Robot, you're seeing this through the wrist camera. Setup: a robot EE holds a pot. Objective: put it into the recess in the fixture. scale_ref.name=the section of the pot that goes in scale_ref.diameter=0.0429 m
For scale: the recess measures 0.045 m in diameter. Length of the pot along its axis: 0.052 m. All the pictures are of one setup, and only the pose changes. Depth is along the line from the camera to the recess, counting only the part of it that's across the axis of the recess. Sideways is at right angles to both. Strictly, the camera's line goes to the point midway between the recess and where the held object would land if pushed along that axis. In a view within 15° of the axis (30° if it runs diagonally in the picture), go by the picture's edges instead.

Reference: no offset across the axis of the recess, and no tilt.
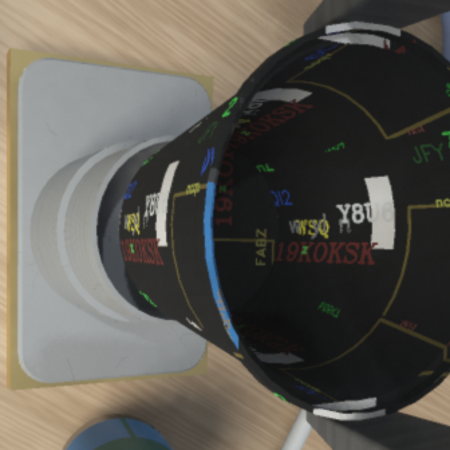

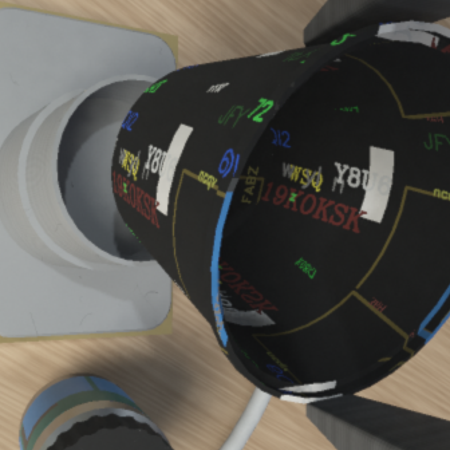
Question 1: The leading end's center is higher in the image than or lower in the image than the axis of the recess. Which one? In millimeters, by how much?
Lower, 1.1 mm

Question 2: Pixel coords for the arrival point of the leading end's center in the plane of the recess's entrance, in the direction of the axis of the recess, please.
(158,172)

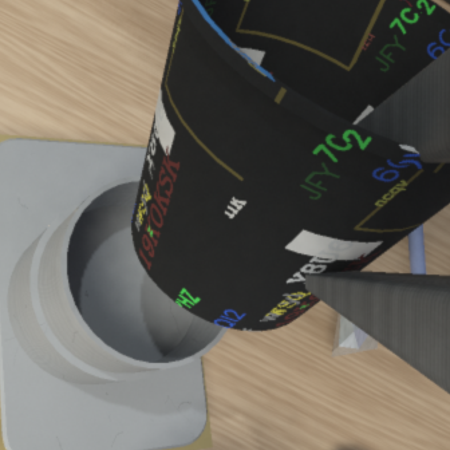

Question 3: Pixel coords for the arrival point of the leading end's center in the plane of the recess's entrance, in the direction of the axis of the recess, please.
(183,267)

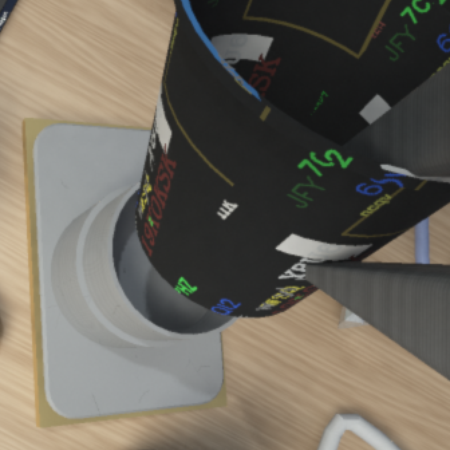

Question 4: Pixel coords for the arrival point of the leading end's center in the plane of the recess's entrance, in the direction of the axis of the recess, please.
(164,255)

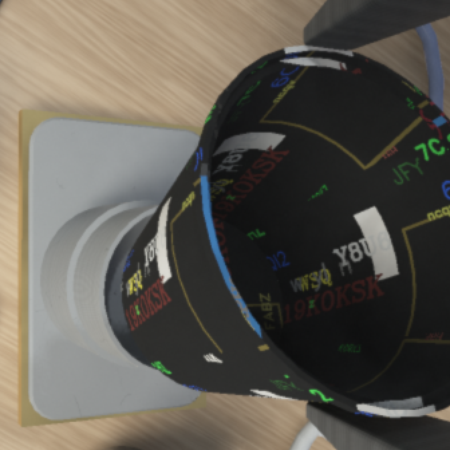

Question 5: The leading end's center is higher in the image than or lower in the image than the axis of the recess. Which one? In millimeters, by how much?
Lower, 1.1 mm

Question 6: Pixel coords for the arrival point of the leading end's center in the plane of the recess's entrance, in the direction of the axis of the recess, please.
(160,291)

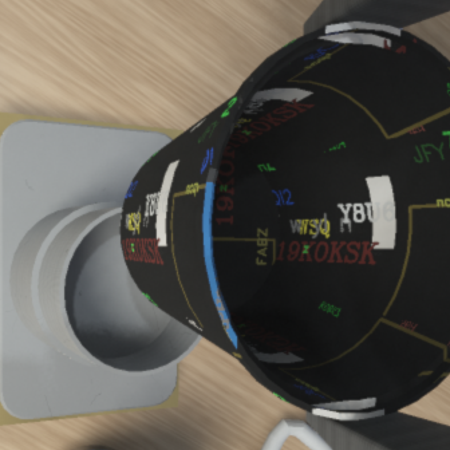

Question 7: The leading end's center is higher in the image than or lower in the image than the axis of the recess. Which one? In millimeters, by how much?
Higher, 16.5 mm

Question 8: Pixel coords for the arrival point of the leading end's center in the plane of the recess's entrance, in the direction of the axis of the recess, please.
(153,231)

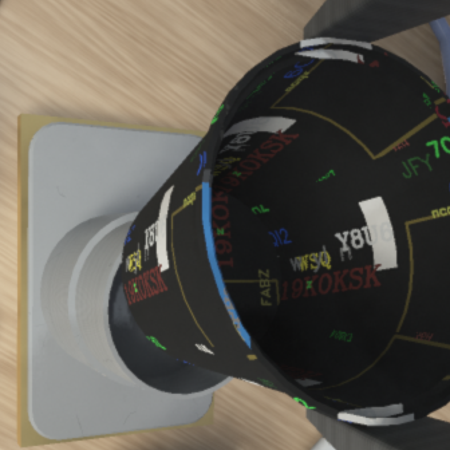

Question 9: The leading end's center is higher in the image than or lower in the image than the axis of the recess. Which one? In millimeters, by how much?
Higher, 8.8 mm

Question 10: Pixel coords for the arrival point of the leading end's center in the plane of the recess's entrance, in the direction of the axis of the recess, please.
(180,271)

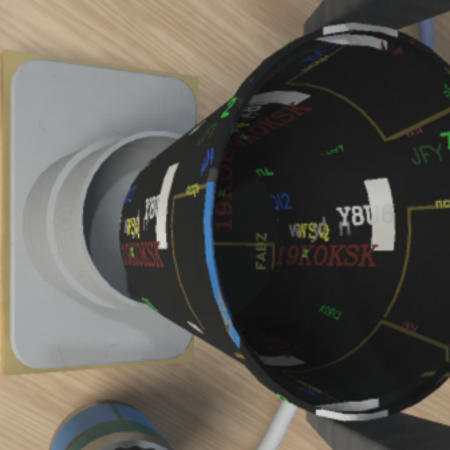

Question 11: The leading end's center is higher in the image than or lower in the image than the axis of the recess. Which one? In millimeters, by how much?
Lower, 3.9 mm

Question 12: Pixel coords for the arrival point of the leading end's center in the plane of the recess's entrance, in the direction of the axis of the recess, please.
(162,236)
